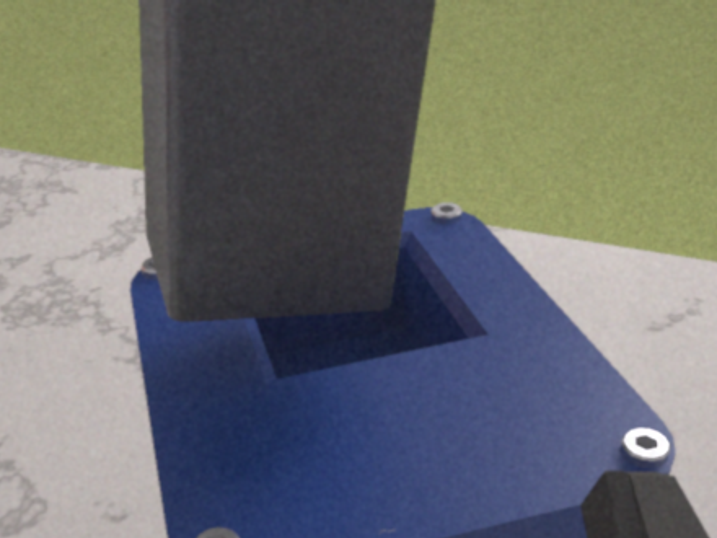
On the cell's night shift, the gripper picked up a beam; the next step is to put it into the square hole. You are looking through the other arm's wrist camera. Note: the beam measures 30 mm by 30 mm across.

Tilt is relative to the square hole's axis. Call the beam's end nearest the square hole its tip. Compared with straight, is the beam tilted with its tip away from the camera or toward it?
It's tilted with its tip toward the camera.
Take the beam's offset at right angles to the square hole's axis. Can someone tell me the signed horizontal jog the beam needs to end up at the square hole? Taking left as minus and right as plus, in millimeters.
+13 mm
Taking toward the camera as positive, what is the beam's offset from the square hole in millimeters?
12 mm
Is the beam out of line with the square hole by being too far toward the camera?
Yes
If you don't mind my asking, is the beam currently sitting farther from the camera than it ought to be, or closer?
closer
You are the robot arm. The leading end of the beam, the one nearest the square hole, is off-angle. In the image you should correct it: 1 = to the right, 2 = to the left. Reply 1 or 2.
1
